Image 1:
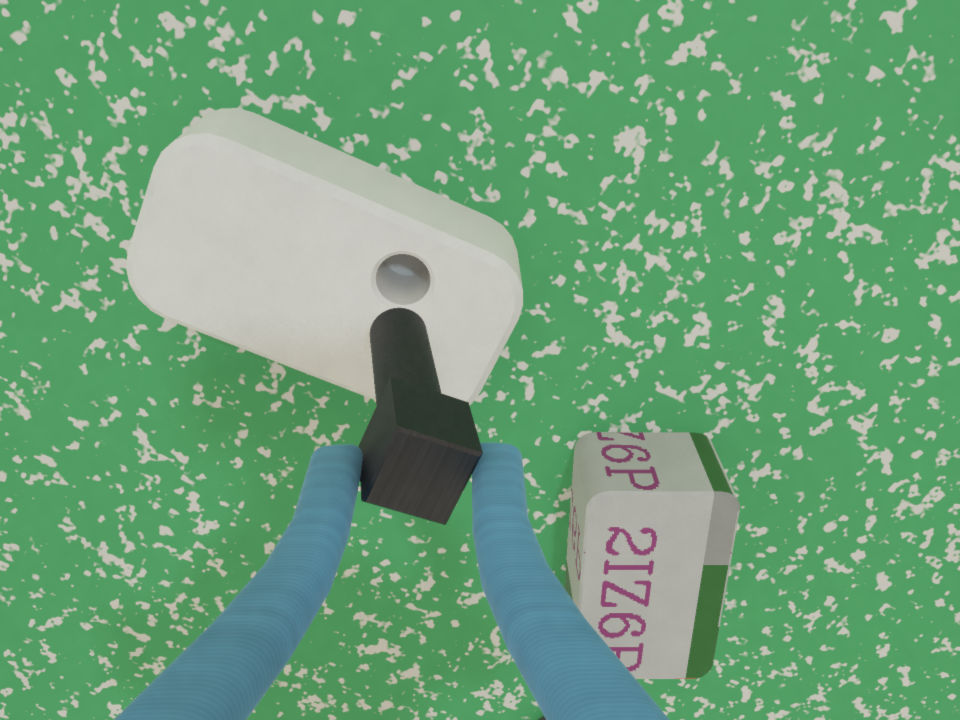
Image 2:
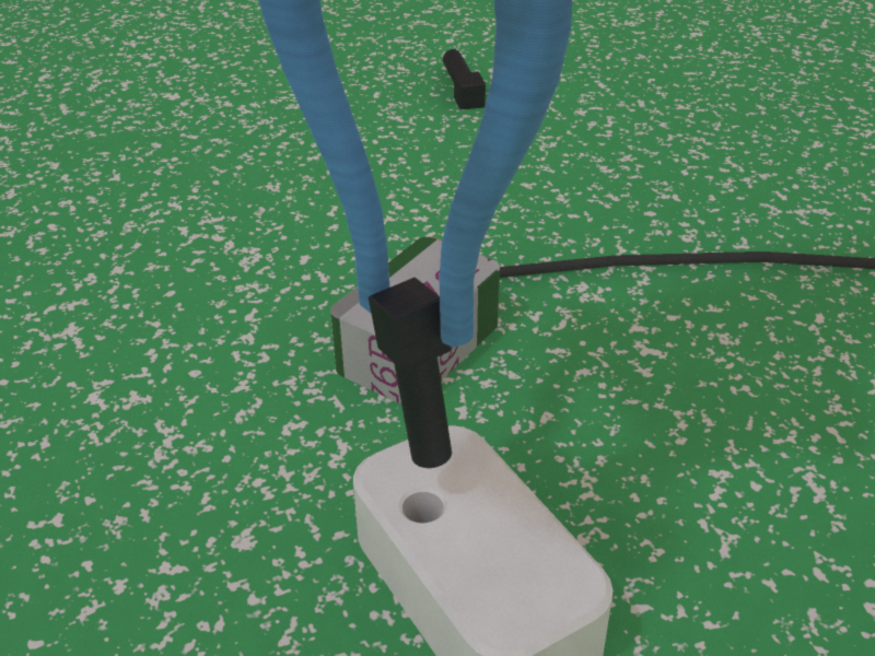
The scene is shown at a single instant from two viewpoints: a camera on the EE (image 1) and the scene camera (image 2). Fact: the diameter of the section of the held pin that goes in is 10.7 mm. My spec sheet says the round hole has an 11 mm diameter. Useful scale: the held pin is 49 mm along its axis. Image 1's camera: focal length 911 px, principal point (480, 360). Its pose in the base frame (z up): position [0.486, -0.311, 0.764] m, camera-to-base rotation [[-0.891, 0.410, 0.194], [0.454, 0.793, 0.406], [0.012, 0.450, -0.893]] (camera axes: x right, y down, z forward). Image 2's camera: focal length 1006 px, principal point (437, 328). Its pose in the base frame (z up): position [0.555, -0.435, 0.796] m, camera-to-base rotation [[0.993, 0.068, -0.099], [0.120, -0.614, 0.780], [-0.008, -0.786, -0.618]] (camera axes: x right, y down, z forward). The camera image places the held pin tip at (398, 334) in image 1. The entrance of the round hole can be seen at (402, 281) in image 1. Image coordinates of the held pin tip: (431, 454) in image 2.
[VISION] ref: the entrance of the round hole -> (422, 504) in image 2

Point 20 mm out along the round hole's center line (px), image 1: (395, 323)
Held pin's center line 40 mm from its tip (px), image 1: (416, 446)
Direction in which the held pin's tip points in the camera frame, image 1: [-0.15, -0.44, 0.89]
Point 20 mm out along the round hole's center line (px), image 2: (421, 451)
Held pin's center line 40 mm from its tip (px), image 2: (410, 327)
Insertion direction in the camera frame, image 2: [0.01, 0.79, 0.62]
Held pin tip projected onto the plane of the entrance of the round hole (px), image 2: (432, 494)
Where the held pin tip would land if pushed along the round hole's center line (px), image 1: (403, 301)
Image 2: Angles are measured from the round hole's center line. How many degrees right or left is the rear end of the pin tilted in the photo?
7° left.
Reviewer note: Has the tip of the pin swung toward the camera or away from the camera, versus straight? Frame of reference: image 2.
The tip has swung 4° toward the camera.
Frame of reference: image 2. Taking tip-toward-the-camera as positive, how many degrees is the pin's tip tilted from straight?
4 degrees
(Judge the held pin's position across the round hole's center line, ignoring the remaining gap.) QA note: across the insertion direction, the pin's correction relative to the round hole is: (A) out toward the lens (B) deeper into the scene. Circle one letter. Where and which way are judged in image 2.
A
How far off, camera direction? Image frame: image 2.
3.6 mm too far from the camera.
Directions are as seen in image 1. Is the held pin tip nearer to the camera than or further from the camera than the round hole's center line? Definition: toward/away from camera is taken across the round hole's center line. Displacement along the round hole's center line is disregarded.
Further
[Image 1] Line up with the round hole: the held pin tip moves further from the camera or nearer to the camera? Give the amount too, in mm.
Nearer, 4.3 mm
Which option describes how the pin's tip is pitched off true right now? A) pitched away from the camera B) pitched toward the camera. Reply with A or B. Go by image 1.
A
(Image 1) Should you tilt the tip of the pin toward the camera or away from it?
toward
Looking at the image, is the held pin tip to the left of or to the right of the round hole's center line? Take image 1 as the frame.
Right
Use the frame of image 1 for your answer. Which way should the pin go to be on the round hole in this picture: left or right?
left
